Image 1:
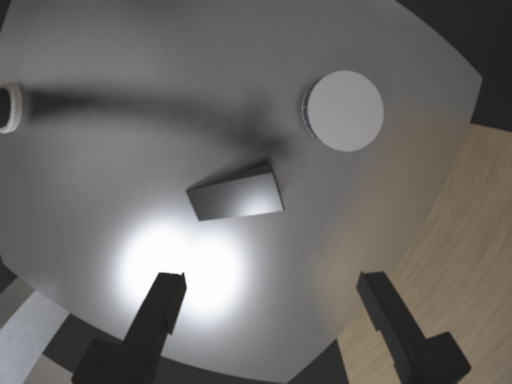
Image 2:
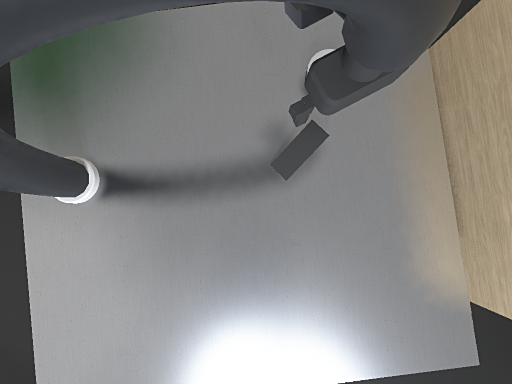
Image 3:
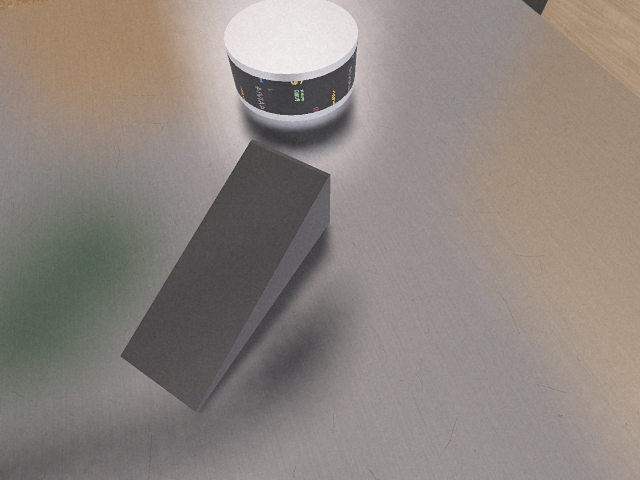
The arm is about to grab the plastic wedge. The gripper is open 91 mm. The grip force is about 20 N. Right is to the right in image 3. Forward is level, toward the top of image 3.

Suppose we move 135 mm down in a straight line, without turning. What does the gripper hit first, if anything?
Nothing
